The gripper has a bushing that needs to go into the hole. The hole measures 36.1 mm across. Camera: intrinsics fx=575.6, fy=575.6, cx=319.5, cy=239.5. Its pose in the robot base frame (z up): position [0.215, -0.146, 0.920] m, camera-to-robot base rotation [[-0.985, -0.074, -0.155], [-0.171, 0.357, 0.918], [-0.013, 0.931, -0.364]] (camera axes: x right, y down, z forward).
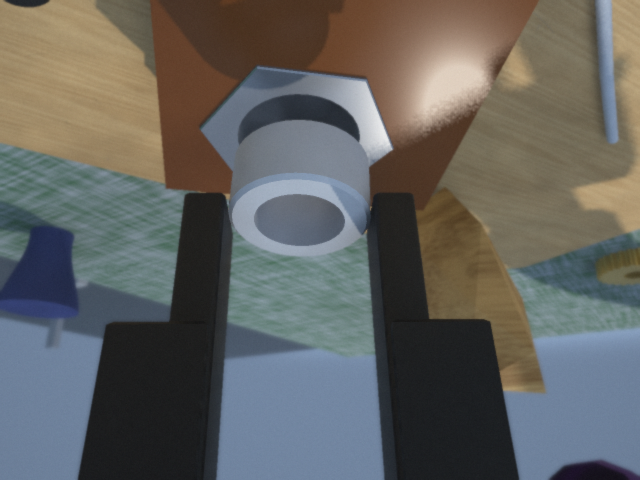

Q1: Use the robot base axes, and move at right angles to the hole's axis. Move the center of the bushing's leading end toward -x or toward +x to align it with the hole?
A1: -x
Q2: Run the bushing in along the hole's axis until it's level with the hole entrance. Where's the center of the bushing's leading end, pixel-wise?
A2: (301, 105)
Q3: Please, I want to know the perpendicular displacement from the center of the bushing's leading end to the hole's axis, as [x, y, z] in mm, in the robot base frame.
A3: [-1.3, 13.7, 2.8]
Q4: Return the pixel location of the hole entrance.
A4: (299, 140)
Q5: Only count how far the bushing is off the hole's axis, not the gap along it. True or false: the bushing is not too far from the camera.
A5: True
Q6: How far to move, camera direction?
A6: 14 mm away from the camera.
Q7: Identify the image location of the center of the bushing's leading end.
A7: (301, 167)
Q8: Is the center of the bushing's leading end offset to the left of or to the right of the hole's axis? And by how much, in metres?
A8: Right, 0.001 m
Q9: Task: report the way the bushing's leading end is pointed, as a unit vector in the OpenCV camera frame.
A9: [0.02, -0.84, 0.54]
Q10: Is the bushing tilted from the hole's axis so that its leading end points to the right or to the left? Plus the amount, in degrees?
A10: Right, 2°
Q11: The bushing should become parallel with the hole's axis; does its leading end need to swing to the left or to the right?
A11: Left
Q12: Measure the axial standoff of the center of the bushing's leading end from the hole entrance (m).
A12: 0.022 m
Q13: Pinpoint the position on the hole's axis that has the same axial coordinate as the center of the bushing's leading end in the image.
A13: (299, 200)
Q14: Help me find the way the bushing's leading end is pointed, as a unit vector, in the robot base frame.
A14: [-0.04, 0.20, -0.98]
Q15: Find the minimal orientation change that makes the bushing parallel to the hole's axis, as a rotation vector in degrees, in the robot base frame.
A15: [0, -2, 0]
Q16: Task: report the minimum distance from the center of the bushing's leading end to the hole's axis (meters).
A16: 0.014 m
